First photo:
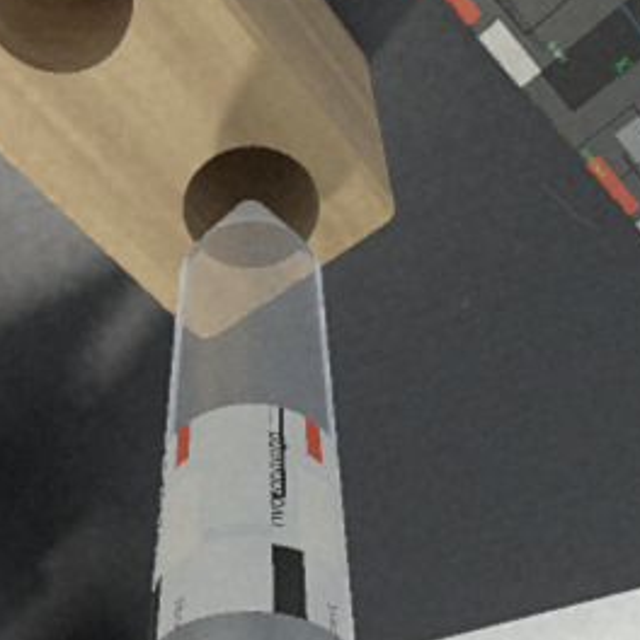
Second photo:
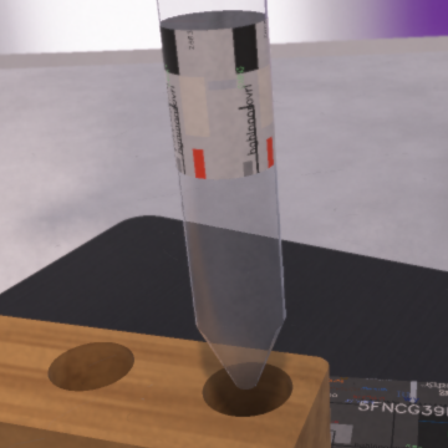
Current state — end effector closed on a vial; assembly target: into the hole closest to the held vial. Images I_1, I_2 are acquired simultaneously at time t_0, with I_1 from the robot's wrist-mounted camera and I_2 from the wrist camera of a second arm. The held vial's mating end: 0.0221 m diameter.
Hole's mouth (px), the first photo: (250, 210)
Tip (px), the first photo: (250, 215)
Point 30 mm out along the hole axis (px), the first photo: (251, 317)
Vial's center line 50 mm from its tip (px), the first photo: (250, 415)
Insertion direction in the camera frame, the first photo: [0.03, -0.75, 0.66]
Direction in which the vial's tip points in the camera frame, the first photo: [0.03, -0.75, 0.67]
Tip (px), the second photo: (246, 383)
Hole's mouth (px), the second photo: (247, 388)
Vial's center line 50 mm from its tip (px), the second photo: (230, 203)
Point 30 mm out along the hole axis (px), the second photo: (238, 286)
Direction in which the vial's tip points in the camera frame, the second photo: [0.05, 0.88, 0.48]
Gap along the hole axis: 1.7 mm
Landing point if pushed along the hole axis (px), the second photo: (247, 388)
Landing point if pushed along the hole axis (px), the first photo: (250, 210)
